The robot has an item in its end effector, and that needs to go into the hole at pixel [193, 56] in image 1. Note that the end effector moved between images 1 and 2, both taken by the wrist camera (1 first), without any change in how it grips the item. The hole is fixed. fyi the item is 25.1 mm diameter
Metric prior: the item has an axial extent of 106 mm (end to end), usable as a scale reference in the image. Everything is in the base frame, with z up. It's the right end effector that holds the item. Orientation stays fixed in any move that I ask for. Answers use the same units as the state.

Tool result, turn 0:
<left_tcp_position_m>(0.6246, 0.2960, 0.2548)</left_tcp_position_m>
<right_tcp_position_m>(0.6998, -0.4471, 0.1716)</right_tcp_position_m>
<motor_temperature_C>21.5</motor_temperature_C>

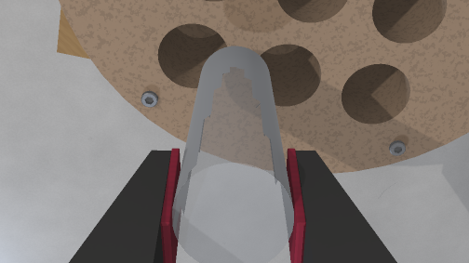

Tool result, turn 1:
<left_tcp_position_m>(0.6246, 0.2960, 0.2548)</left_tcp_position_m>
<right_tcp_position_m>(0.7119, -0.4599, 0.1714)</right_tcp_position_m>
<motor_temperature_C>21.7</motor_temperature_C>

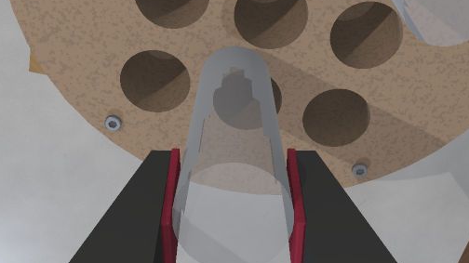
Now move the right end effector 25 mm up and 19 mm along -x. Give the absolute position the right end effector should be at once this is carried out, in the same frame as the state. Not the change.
(0.6929, -0.4599, 0.1964)
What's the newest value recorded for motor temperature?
21.7 C
